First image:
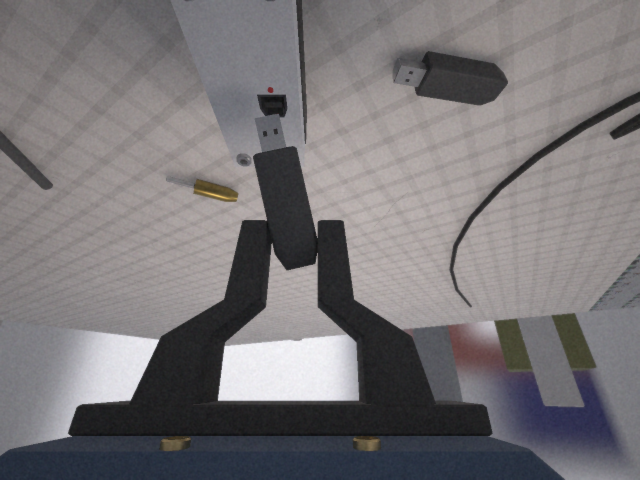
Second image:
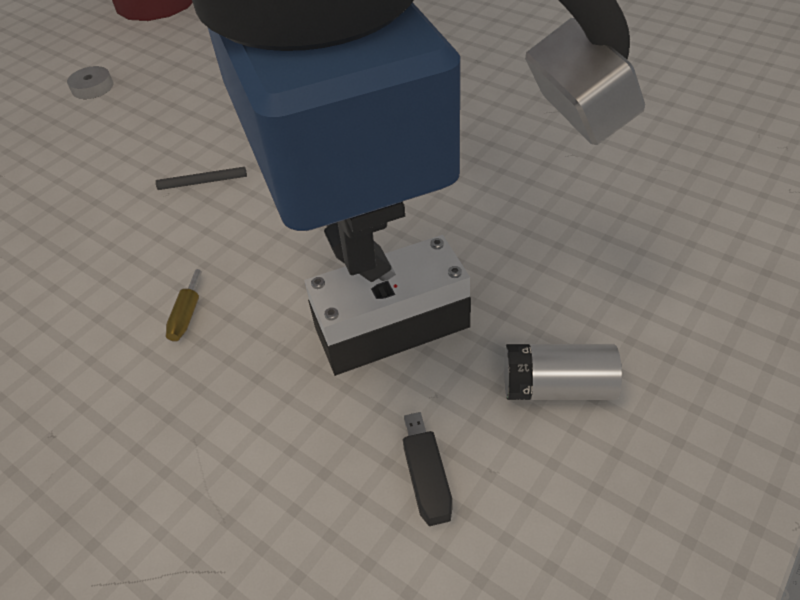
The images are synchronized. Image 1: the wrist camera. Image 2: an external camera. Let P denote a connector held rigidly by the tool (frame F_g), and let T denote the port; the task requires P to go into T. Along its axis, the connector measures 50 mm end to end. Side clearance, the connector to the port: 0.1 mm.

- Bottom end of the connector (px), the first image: (268, 120)
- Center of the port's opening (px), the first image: (273, 106)
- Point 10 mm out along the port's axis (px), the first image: (271, 125)
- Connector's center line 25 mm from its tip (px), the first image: (284, 193)
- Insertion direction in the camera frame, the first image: [0.00, -0.89, 0.46]
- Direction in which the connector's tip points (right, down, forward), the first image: [-0.22, -0.98, 0.00]
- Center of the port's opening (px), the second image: (382, 290)
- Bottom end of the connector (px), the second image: (386, 272)
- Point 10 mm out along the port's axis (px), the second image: (380, 276)
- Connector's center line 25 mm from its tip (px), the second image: (363, 254)
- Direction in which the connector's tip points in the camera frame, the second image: [0.38, 0.27, 0.88]
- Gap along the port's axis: 10.8 mm
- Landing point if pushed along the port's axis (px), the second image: (388, 287)
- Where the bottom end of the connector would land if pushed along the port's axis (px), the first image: (270, 99)
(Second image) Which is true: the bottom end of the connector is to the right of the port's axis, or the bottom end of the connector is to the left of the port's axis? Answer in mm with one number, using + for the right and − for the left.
2.7
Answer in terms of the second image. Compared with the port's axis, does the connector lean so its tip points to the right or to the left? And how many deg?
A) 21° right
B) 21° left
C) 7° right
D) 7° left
A
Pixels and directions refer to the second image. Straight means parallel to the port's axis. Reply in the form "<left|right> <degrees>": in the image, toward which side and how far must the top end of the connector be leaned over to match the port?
right 21
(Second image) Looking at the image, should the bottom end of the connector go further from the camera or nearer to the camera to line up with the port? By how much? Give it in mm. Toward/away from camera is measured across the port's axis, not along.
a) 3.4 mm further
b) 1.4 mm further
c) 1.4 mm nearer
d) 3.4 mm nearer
c
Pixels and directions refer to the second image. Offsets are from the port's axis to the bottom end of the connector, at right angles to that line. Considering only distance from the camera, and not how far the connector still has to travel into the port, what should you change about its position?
Move it closer to the camera
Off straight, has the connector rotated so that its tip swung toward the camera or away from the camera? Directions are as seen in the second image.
Away from the camera
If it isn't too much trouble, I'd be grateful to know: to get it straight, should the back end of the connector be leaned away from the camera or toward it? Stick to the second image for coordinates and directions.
Away
